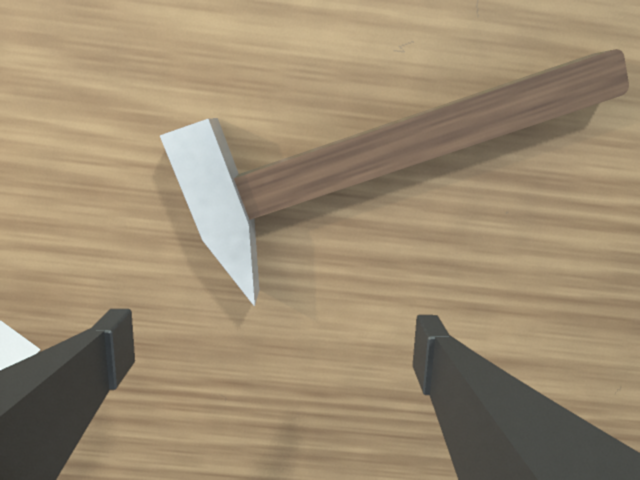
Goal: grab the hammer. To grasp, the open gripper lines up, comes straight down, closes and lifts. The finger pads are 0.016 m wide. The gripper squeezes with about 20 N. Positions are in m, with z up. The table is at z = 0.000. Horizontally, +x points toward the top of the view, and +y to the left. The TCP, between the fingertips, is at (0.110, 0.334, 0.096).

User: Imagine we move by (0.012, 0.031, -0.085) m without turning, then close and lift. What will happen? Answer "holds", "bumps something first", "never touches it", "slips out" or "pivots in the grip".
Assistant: holds

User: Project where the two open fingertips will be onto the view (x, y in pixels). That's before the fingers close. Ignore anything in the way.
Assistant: (127, 234) and (317, 239)

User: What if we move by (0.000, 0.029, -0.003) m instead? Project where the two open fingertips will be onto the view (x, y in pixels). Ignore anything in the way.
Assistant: (48, 332) and (324, 337)

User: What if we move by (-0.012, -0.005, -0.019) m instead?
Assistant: (169, 342) and (417, 347)

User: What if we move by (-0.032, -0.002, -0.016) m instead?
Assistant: (163, 395) and (407, 399)

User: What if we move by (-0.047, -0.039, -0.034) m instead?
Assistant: (267, 403) and (485, 407)
